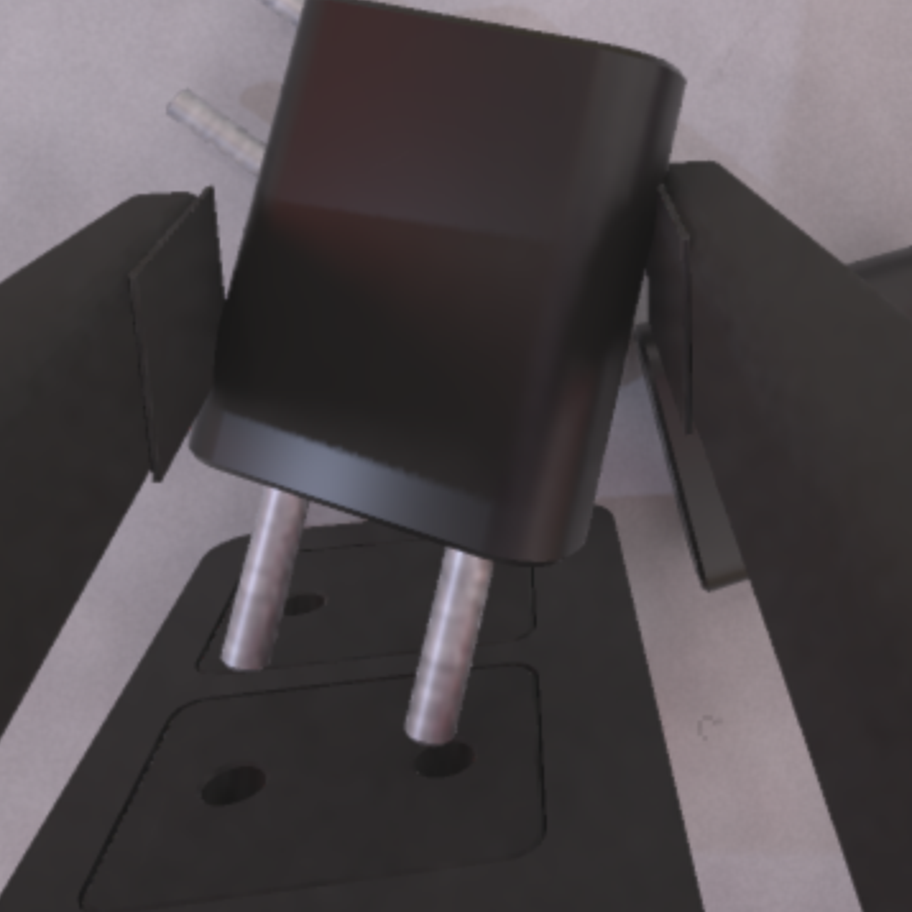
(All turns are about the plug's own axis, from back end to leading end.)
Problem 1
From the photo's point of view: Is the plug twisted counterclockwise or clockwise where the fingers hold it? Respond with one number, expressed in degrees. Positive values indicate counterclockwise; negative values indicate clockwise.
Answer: -23

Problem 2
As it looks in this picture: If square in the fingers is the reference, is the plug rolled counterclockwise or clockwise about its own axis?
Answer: Clockwise

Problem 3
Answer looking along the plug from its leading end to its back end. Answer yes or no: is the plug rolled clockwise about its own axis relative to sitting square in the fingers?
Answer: No

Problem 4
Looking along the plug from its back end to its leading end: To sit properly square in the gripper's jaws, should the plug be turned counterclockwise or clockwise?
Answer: Counterclockwise
